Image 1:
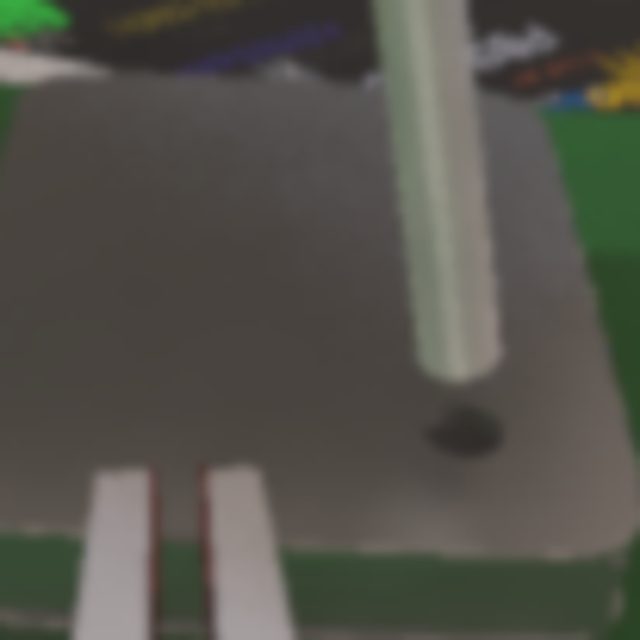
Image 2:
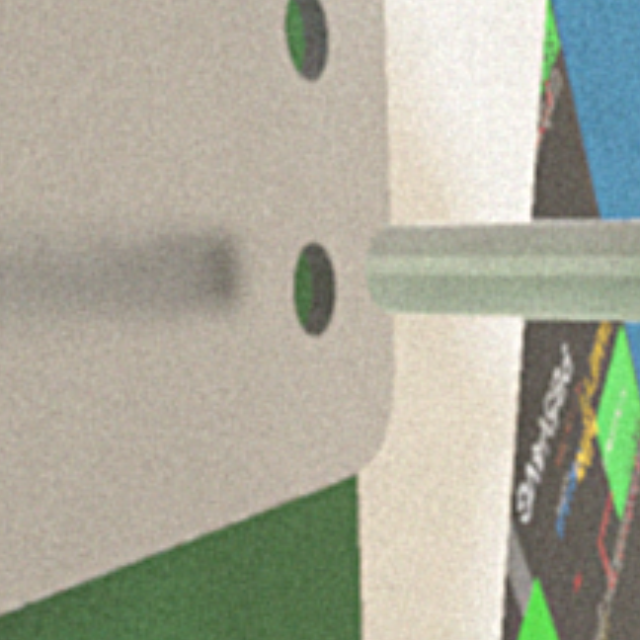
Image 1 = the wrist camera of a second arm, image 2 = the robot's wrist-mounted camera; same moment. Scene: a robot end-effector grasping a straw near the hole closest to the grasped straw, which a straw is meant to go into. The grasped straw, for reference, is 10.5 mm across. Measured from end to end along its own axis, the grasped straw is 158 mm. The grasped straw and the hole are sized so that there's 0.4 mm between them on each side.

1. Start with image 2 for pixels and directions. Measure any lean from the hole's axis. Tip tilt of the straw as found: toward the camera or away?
As found, the tip is tilted 12° away from the camera.
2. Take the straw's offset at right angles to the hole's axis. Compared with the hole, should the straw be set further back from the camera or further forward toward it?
Further back
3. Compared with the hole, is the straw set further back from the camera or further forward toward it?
Further forward
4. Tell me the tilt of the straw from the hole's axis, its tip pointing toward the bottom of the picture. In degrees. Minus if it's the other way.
-1
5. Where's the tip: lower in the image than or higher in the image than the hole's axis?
higher
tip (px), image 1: (459, 355)
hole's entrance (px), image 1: (463, 430)
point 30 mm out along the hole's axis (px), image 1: (492, 242)
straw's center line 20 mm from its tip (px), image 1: (446, 228)
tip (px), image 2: (393, 269)
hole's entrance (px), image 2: (315, 289)
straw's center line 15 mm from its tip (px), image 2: (505, 269)
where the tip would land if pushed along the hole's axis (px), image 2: (308, 270)
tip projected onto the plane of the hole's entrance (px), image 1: (450, 419)
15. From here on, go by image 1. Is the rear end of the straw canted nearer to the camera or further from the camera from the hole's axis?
nearer
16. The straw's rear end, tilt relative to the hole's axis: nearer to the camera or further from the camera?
nearer
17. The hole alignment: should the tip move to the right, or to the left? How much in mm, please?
2.1 mm right
